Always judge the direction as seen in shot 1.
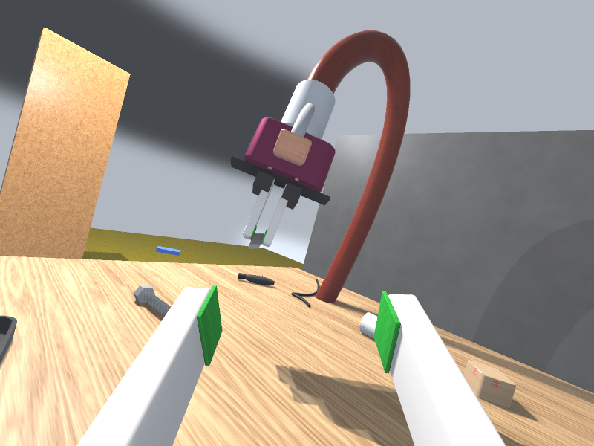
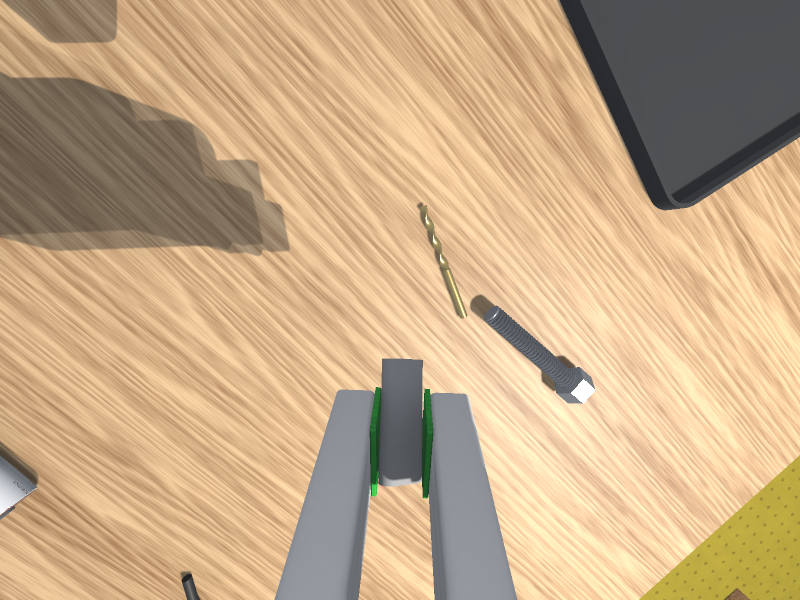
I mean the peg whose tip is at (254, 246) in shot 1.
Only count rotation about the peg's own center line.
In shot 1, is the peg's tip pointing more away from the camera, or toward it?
toward
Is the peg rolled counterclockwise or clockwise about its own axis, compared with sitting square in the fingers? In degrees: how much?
counterclockwise, 28 degrees
